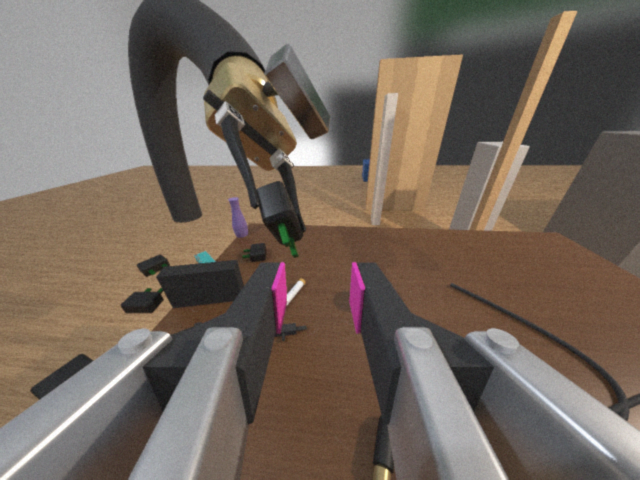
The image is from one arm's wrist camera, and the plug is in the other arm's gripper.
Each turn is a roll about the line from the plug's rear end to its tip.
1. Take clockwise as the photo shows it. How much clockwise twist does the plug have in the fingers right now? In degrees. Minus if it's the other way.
26
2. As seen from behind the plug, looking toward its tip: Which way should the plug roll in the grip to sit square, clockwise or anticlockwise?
Clockwise
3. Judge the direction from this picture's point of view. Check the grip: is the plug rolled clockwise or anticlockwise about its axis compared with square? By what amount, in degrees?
Clockwise, 26°
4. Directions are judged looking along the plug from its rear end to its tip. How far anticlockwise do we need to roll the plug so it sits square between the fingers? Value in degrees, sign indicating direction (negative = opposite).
-26
